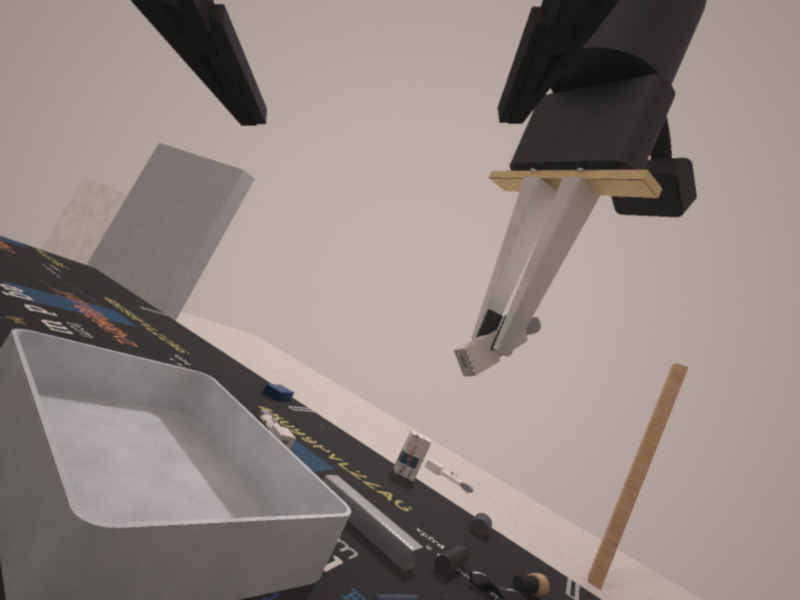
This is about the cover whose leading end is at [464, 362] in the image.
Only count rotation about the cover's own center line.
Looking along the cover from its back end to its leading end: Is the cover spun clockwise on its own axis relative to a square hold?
yes
